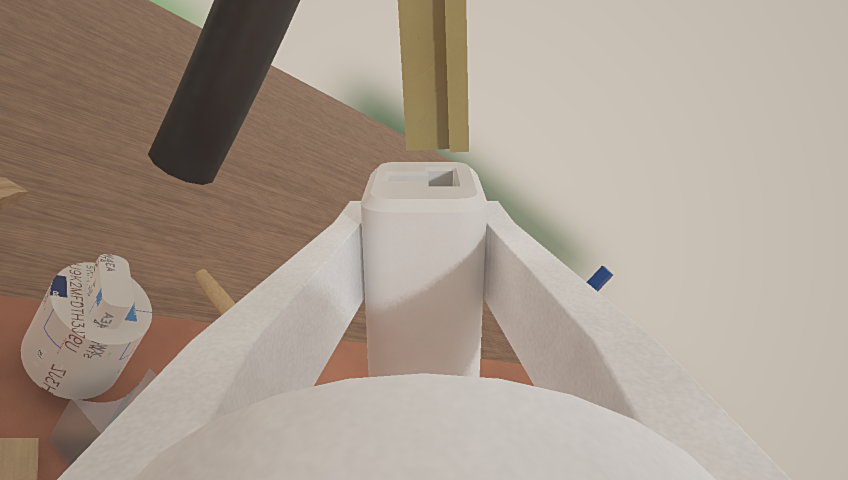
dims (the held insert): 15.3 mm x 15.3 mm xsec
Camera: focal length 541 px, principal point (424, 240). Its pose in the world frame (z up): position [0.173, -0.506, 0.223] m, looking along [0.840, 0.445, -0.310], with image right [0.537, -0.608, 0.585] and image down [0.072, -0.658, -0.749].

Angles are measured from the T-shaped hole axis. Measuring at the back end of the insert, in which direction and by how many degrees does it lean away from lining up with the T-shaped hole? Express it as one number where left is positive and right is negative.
+2.7°

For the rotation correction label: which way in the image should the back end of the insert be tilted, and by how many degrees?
Right, 2.7°

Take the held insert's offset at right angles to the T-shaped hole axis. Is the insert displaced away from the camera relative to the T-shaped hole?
No

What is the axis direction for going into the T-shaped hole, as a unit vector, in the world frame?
[0.38, -0.45, -0.81]

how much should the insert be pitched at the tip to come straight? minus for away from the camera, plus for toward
-2.3°

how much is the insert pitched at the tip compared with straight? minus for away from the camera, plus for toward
+2.3°

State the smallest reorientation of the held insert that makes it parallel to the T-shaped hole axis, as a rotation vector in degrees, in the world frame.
[3, 0, 1]
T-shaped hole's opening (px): (421, 176)
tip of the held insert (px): (437, 147)
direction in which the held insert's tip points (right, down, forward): [0.05, 0.94, 0.33]
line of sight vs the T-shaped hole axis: 75.1°
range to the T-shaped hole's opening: 14.1 cm
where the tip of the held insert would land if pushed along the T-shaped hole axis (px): (437, 178)
